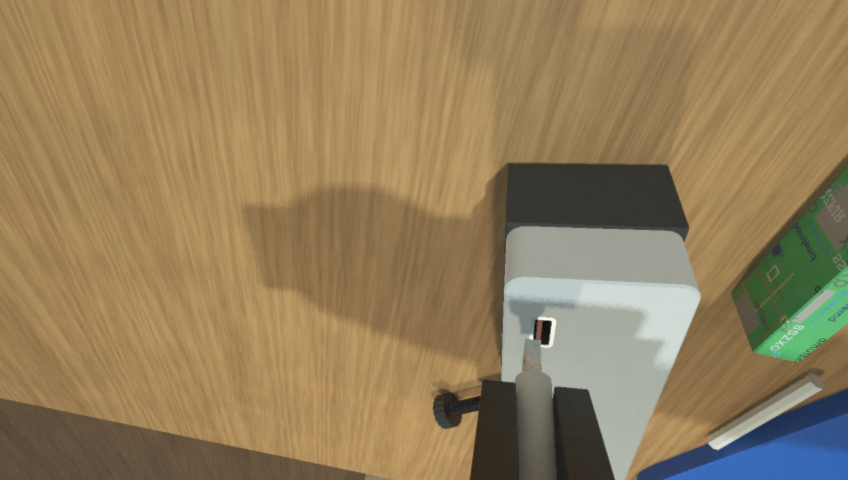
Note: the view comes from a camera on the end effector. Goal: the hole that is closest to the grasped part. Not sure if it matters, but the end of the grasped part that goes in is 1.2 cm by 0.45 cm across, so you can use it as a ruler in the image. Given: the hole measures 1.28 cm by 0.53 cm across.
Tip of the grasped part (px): (531, 350)
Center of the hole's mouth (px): (542, 332)
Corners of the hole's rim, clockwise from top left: (534, 319), (552, 320), (549, 345), (532, 344)
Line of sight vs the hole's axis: 52.5°
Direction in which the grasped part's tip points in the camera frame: [0.13, -0.68, 0.72]
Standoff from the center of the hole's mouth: 6.5 mm
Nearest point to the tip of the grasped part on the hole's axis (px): (542, 350)
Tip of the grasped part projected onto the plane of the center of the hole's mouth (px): (531, 333)
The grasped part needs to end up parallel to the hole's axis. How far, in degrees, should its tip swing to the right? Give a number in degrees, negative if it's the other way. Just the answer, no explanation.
0.8
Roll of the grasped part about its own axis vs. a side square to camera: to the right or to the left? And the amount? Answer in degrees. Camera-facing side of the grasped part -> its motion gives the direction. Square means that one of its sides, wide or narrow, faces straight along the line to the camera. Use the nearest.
Right, 6.5°
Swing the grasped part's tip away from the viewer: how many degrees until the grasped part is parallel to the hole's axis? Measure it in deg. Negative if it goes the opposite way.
0.0
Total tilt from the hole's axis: 0.8°
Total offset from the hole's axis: 3.4 mm
